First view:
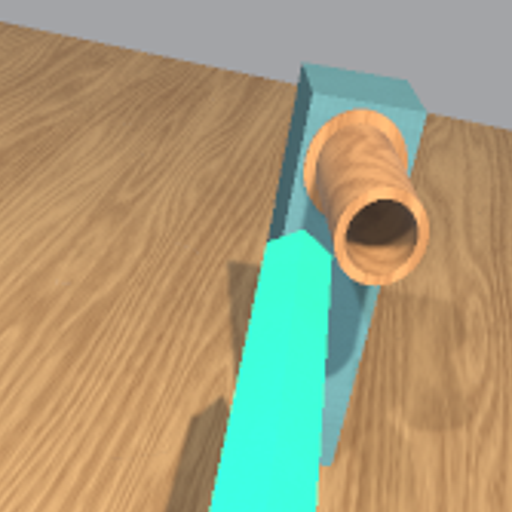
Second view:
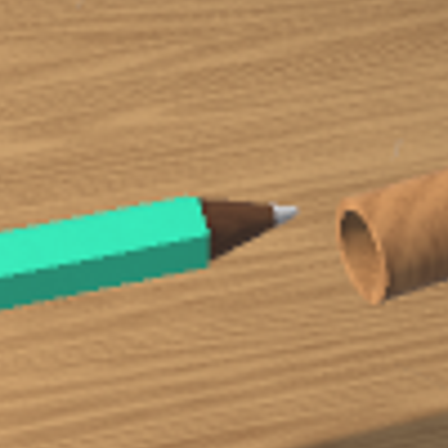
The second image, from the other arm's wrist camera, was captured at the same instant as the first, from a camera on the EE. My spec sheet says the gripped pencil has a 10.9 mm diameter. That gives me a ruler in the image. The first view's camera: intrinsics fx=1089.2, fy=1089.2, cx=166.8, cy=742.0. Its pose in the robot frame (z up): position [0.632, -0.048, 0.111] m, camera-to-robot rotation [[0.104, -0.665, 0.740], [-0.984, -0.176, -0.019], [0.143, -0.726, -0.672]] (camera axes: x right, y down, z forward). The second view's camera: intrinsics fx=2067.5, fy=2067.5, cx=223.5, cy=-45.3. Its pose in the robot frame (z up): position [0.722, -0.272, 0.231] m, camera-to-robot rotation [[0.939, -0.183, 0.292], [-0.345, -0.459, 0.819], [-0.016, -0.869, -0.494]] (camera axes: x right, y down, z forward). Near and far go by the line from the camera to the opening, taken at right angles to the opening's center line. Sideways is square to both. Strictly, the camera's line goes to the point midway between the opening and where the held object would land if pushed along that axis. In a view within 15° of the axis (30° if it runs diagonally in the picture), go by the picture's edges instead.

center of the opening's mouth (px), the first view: (381, 238)
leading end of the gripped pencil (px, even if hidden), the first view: (299, 238)
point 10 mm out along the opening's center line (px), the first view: (389, 260)
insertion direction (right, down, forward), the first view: [0.02, -0.68, 0.74]
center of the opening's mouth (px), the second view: (360, 250)
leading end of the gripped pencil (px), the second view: (297, 211)
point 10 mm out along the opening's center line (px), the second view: (293, 271)
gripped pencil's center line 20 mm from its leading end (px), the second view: (159, 238)
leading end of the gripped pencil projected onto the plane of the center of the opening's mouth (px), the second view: (315, 205)
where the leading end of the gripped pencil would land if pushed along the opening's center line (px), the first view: (298, 232)
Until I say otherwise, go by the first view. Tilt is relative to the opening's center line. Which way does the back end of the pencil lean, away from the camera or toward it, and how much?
Toward the camera, 4.2 degrees.
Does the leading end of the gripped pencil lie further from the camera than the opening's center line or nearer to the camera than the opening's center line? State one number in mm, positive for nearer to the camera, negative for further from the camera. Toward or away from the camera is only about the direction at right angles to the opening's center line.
+5.7
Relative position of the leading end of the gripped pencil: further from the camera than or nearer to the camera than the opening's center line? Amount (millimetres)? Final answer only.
5.7 mm nearer
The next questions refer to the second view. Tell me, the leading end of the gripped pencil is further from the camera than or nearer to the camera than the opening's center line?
further
